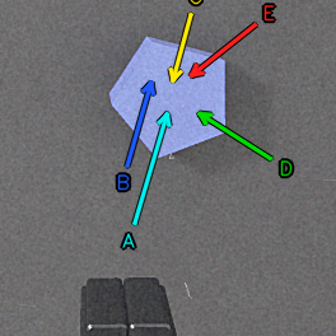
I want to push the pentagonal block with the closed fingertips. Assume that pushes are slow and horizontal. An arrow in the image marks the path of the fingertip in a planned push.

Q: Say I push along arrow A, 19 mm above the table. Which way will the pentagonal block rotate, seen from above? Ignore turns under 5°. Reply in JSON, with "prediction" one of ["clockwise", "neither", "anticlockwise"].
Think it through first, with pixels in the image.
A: The push goes from (134, 223) to (167, 114).
In the image, it goes mostly up.
The center of mass is at (170, 94).
The push's line passes through the center of mass.
Pushing up, through the center of mass, slides it with almost no turn.
Answer: {"prediction": "neither"}
